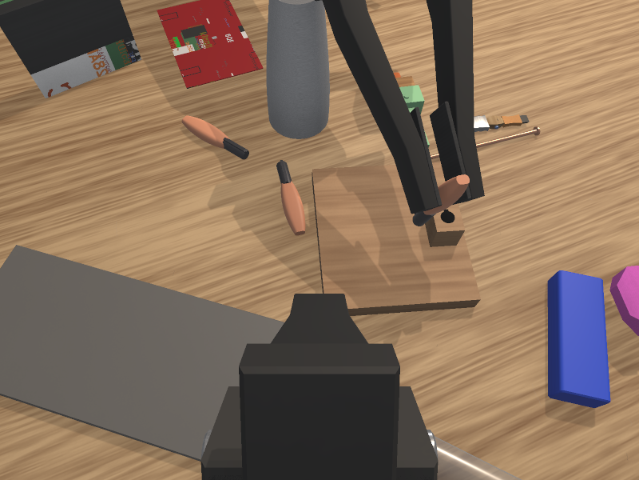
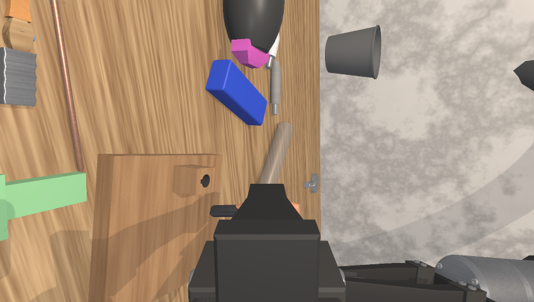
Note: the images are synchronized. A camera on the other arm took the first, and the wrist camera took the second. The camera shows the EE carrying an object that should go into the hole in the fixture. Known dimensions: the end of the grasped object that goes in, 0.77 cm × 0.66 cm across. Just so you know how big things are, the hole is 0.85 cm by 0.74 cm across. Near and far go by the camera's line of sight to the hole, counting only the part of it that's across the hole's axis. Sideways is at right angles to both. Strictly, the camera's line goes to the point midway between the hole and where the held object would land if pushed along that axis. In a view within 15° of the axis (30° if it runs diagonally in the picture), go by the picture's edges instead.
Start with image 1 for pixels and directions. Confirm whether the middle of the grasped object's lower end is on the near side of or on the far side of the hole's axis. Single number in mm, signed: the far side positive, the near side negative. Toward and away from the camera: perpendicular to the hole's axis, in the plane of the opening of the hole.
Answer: -11.5
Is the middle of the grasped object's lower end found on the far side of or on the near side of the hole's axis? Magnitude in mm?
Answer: near side, 11.5 mm
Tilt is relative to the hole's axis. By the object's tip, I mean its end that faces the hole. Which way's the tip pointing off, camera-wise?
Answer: Away from the camera.
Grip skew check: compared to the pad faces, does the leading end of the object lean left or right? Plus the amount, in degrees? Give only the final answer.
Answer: left, 6°
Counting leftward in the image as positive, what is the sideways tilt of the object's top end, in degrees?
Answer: -13°
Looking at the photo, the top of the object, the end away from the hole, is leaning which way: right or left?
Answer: right
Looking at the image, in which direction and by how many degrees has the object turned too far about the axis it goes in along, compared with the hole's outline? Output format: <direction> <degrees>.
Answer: counterclockwise 10
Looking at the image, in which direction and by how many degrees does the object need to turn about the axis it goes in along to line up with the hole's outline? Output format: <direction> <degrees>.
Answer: clockwise 10
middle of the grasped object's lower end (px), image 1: (417, 220)
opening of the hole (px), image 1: (447, 217)
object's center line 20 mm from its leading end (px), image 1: (434, 206)
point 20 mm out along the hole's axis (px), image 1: (458, 195)
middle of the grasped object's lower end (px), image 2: (212, 211)
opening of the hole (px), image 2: (205, 180)
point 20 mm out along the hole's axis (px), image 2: (236, 185)
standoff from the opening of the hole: 3.7 mm
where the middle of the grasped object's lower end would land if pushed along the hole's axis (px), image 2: (207, 210)
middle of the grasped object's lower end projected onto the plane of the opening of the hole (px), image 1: (416, 224)
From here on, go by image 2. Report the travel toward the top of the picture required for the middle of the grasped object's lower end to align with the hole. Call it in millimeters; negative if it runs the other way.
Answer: 15.8
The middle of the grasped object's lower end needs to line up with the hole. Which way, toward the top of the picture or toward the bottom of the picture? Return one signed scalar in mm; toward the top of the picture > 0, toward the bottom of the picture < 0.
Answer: 15.8
